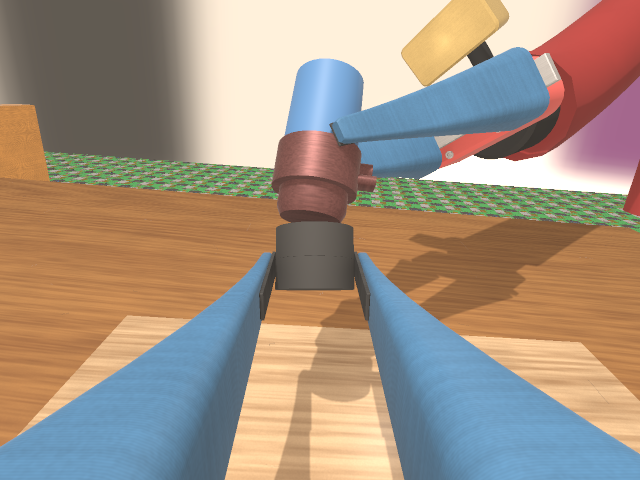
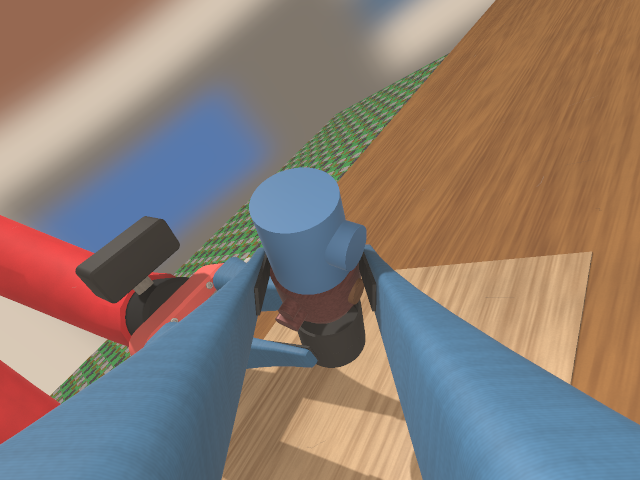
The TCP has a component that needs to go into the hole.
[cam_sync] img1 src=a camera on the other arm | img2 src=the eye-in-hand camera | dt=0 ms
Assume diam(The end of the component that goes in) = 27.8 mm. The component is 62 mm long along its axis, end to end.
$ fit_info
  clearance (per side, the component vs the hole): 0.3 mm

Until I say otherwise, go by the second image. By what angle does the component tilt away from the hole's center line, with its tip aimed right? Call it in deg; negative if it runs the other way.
2
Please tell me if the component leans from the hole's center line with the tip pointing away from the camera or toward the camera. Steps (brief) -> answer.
If it were straight, the component would be seen about 40° from end-on
It's seen about 32° from end-on
Its tail end leans 40 - 32 = 8° toward the camera, so its tip points away from the camera
So: Away
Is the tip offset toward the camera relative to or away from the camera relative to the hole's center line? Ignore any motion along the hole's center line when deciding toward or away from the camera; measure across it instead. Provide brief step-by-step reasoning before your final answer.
The second image: tip at [324, 298], hole at [326, 307]
The first image: tip at [310, 219], hole at [314, 228]
Let g be the gap along the axis, d the offset away from the second image's camera, and s the offset to the right in the second image
s ≈ 0.1 mm
In the second image it looks 4.1 mm out along the axis: 0.63 g + 0.78 d = 4.1
In the first image it looks 3.7 mm out along the axis: 0.98 g + 0.12 d - 0.14 s = 3.7
Solving: g = 3.5 mm, d = 2.4 mm
So: Away
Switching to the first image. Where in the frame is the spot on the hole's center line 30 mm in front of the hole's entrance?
[314, 157]
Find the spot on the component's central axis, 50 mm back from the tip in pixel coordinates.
[326, 107]
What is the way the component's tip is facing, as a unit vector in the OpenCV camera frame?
[-0.13, 0.97, -0.22]
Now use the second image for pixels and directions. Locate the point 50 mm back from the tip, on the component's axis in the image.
[301, 223]
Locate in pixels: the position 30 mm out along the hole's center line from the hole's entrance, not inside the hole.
[315, 260]
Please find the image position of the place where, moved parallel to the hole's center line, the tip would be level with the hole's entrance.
[325, 303]
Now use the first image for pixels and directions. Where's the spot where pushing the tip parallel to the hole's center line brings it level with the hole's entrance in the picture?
[310, 228]
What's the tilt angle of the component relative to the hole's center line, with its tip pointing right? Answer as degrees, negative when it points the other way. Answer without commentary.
-8
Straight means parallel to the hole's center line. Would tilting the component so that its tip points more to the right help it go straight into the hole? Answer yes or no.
yes
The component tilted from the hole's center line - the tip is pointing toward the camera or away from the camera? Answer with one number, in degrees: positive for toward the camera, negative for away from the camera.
4
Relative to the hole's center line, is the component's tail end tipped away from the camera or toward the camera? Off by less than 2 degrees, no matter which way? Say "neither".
Away
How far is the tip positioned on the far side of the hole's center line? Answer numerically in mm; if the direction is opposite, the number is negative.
-1.5
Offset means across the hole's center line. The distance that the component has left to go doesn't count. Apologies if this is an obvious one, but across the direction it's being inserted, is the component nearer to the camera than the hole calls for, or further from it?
nearer
